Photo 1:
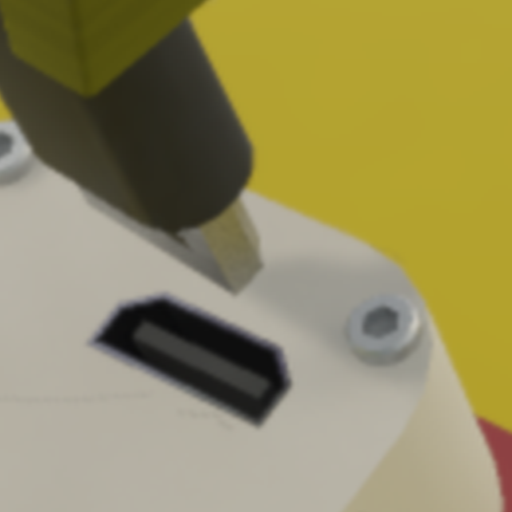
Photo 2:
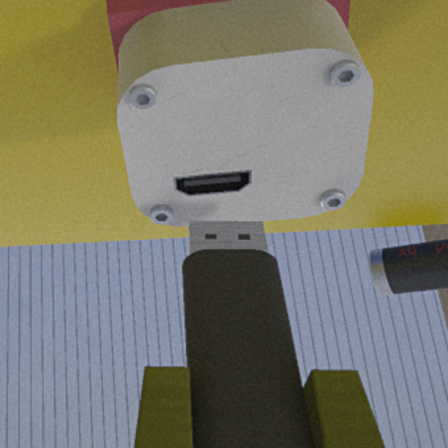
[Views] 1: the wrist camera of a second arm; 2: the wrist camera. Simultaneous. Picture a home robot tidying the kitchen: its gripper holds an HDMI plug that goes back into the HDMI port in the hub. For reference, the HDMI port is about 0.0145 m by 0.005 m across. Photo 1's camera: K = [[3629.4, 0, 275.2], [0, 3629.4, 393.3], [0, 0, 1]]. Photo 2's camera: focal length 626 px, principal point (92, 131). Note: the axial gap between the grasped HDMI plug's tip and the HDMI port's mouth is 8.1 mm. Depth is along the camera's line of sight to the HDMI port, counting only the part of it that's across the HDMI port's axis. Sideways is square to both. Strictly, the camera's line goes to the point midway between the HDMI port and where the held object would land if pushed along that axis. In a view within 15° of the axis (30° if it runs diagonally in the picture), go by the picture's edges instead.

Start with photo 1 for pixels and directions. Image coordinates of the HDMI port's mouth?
(197, 352)
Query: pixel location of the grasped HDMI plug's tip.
(184, 227)
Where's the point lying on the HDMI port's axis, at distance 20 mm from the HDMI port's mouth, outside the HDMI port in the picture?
(102, 173)
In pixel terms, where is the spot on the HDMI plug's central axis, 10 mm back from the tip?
(137, 139)
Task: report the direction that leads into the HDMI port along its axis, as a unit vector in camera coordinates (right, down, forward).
[0.28, 0.55, 0.79]
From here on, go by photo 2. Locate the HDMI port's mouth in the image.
(212, 184)
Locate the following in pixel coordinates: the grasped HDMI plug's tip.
(224, 228)
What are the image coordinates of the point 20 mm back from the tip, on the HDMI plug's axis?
(235, 315)
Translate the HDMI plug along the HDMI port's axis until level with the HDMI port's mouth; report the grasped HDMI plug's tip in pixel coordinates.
(220, 198)
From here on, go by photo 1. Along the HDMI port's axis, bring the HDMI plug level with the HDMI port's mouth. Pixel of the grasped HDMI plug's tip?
(220, 298)
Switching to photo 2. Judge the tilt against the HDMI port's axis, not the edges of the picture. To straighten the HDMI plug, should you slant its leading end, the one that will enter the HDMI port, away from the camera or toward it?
toward
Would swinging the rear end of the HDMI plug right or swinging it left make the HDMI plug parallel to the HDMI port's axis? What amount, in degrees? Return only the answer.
1° right
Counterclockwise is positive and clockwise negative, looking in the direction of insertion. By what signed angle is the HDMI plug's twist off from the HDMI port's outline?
-6°
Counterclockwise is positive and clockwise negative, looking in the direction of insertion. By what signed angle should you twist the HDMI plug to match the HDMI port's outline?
+6°
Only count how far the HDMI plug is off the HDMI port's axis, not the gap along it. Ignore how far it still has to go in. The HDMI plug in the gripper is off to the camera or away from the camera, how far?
Away from the camera, 4.3 mm.
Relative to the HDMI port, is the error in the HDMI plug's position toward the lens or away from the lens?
Away from the lens
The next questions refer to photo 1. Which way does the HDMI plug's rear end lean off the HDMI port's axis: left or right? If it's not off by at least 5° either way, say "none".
none
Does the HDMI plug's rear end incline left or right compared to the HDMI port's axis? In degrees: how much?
1° left
